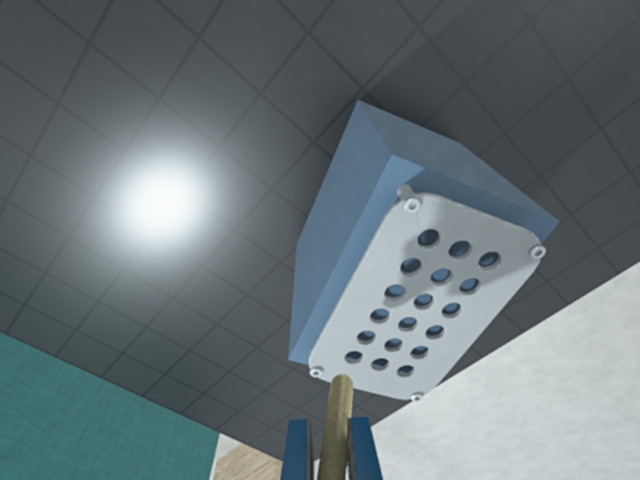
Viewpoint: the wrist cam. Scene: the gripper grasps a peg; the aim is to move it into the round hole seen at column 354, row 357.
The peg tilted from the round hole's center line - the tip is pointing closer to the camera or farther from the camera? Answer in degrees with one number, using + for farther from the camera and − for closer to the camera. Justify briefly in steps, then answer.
If it were straight, the peg would be seen about 52° from end-on
It's seen about 49° from end-on
Its tail end leans 52 - 49 = 3° closer to the camera, so its tip points farther from the camera
Answer: 3
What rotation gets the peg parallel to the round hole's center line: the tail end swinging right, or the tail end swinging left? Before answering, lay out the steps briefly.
Tip at [343, 376]
30 mm back along its center line: [333, 461]
If it were straight, that would be at [350, 466]
The difference has a component of 16.9 px left
At about 3.55 px/mm, that's 16.9 / 3.55 = 4.8 mm
Its tail end leans asin(4.8 / 30) = 9° that way, so its tip points right
Answer: Right
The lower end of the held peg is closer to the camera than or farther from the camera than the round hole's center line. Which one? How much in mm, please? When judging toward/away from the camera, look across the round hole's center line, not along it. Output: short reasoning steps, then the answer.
Tip at [343, 376], round hole at [354, 357]
Gap along the axis ≈ 23.0 mm
Pushed straight in, it lands at [338, 329]
Its miss has a component of 29.4 px closer to the camera
Scale that way ≈ 1.68 px/mm
Offset = 29.4 / 1.68 = 17.5 mm
Answer: 17.5 mm closer
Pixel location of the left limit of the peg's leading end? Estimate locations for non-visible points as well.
[338, 376]
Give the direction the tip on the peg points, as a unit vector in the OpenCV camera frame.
[0.15, -0.46, 0.87]
